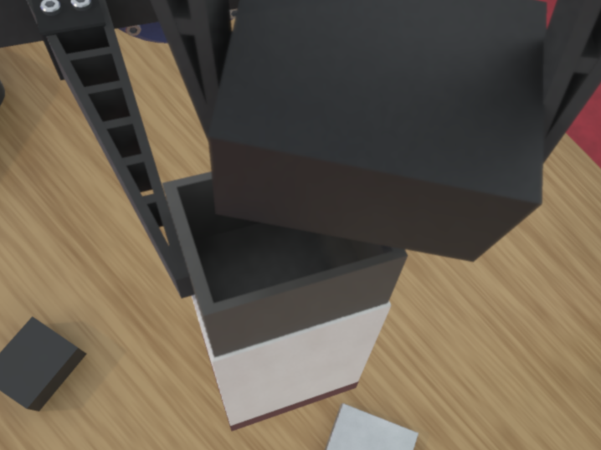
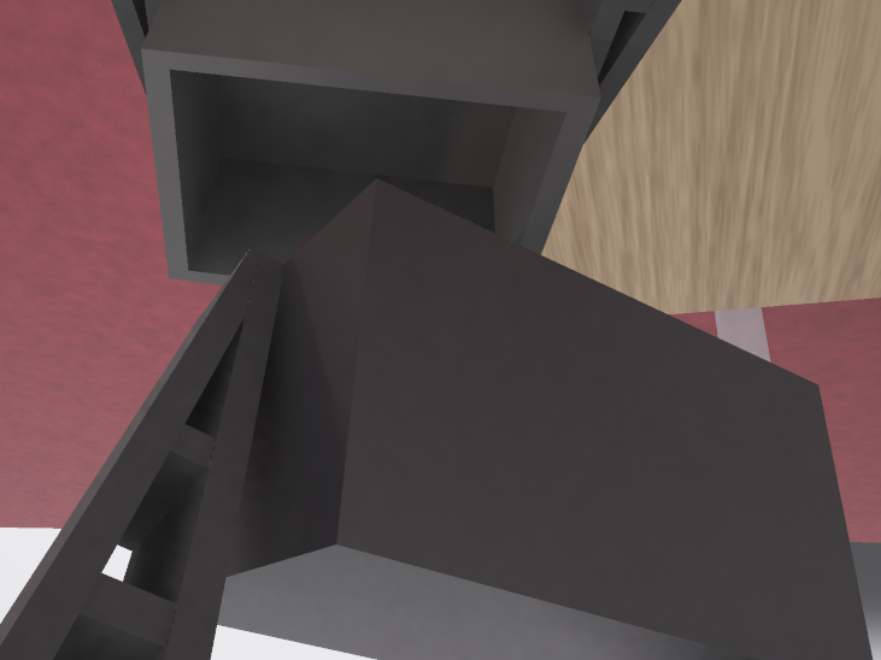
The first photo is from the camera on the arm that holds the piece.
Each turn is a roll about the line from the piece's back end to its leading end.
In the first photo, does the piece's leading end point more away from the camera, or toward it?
away

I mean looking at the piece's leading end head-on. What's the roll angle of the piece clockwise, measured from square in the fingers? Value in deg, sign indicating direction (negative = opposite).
-0.9

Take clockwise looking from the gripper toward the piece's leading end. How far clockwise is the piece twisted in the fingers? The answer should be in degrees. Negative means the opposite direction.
0.9

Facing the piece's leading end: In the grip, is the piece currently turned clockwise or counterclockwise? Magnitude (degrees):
0.9 degrees counterclockwise
